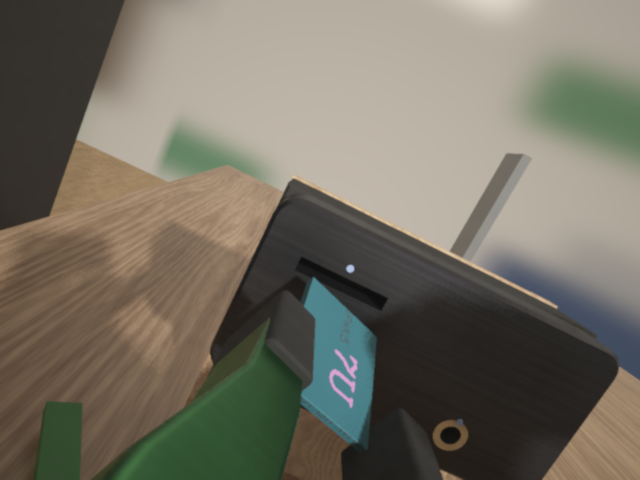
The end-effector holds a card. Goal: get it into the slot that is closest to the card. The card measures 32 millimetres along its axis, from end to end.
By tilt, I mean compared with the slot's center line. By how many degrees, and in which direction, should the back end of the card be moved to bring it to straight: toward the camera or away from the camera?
17°, toward the camera
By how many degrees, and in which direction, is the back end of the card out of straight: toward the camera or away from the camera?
17°, away from the camera
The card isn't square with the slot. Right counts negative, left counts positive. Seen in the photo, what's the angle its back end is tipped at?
12°
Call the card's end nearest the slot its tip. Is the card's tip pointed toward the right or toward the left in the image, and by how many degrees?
Toward the right, 12°
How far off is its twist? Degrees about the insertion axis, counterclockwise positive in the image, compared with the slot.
-21
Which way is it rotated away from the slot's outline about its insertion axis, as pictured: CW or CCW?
CW
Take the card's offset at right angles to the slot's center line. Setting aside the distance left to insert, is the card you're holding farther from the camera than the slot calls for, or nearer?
Farther
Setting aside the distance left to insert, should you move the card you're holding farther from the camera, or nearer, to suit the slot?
Nearer
